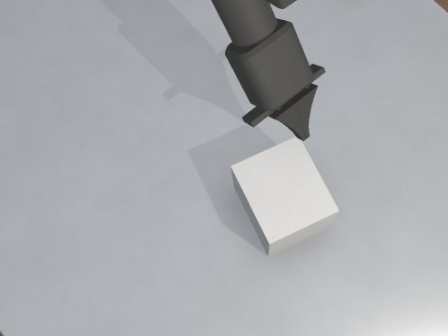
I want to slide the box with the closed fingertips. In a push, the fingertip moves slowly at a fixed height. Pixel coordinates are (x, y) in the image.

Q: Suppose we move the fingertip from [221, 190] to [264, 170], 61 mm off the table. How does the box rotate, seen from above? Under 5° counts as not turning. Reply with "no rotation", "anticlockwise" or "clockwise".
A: clockwise

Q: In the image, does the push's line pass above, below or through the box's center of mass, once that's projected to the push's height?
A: Above it

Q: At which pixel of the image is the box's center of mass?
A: [282, 198]
